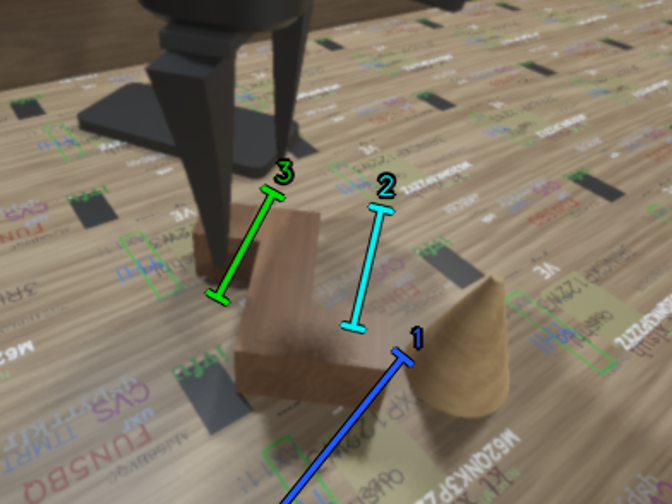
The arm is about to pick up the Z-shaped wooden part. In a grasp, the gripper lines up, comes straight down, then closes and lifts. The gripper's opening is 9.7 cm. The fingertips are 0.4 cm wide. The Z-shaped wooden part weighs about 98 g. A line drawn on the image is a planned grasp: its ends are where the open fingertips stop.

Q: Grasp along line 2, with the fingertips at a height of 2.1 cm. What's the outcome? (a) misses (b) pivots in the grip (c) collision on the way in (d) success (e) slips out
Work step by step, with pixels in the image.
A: Open fingertips: (353, 327) and (381, 209)
Way in: a finger hits the Z-shaped wooden part at (358, 317).
Answer: c
